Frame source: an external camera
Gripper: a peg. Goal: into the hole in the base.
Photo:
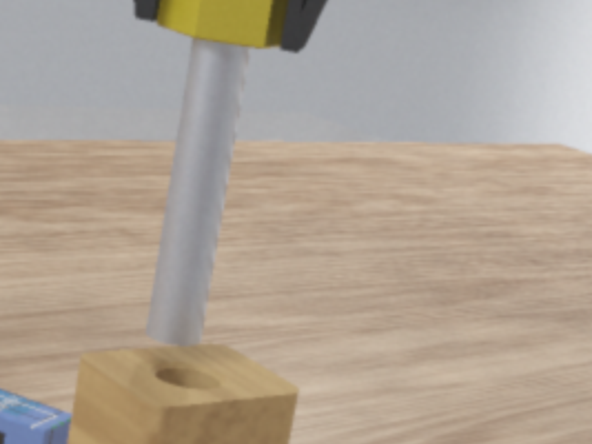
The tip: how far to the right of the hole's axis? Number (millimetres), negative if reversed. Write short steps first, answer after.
Tip at (173, 336), hole at (188, 375)
Gap along the axis ≈ 4.6 mm
Pushed straight in, it lands at (170, 356)
Its miss has a component of 21.3 px to the left
Scale that way ≈ 4.8 px/mm
Offset = 21.3 / 4.8 = 4.4 mm
Answer: -4.4

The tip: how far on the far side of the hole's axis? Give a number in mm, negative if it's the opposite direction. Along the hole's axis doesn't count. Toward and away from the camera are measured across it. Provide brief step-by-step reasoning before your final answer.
Tip at (173, 336), hole at (188, 375)
Gap along the axis ≈ 4.6 mm
Pushed straight in, it lands at (170, 356)
Its miss has a component of 15.5 px further from the camera
Scale that way ≈ 1.56 px/mm
Offset = 15.5 / 1.56 = 9.9 mm
Answer: 9.9
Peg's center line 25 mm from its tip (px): (192, 222)
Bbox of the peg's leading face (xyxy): [145, 326, 201, 345]
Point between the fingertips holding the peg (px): (222, 33)
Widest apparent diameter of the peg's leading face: 56 px
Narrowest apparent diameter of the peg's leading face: 17 px
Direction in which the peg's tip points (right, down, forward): [-0.18, 0.96, 0.23]
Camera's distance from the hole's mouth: 31.8 cm
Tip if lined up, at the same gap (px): (192, 354)
